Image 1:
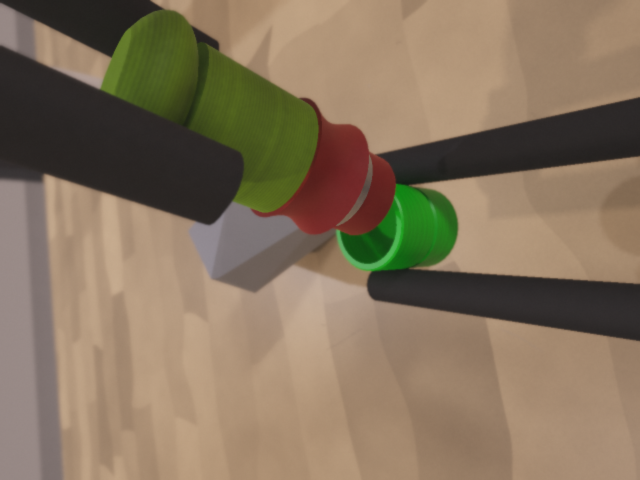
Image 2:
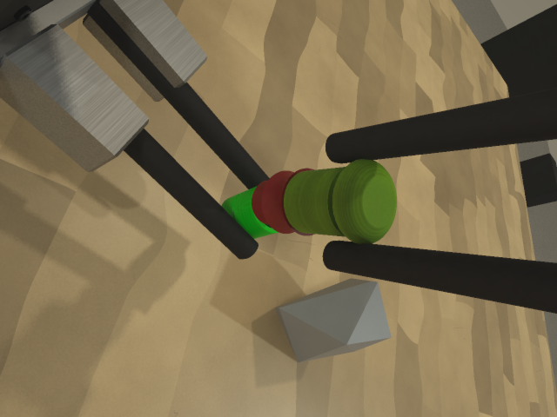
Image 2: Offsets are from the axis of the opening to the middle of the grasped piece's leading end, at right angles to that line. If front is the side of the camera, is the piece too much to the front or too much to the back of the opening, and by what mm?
Too much to the front, 8.6 mm.

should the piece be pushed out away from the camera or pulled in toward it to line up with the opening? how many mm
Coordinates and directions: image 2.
pushed out away from the camera, 8.6 mm

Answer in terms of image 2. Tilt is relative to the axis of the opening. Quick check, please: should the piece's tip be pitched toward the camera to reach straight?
Yes

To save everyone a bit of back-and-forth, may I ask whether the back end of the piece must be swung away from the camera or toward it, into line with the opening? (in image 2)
Away

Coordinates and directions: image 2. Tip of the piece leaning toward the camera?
No

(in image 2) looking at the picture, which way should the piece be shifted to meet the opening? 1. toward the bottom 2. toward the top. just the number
1

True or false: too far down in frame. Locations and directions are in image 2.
False

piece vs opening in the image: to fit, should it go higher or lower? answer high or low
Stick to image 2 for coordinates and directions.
low

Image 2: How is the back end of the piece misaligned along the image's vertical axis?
Tilted down
